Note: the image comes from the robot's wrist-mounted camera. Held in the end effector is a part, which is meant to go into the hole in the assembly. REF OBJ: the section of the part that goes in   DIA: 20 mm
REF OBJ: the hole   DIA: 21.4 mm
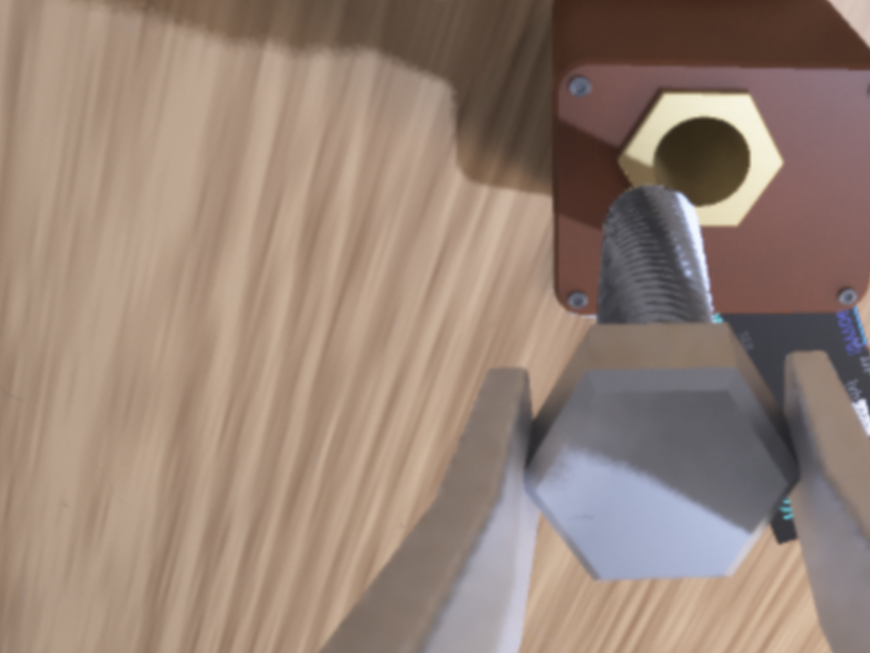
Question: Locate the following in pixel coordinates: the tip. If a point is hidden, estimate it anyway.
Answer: (650, 226)
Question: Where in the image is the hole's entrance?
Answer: (702, 162)
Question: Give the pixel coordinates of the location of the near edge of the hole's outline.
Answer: (691, 117)
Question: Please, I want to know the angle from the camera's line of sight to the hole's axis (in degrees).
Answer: 26 deg
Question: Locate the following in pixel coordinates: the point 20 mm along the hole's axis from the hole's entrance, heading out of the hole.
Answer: (715, 204)
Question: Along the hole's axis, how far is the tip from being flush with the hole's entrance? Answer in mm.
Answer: 10 mm
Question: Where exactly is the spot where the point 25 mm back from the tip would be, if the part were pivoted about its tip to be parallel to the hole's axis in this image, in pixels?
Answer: (662, 288)
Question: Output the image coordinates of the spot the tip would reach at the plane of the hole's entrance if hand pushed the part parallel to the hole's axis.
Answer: (646, 206)
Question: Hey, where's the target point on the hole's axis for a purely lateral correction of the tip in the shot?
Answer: (708, 181)
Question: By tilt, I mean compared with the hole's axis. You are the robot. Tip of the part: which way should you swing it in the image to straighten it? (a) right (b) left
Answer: b
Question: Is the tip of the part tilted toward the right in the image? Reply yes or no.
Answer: yes
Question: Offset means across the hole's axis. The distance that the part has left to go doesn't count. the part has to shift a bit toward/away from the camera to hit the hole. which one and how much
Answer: toward, 7 mm
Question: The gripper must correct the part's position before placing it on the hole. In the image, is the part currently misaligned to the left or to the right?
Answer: To the left
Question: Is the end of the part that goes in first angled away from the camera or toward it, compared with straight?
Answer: away
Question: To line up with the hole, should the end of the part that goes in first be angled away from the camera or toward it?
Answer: toward
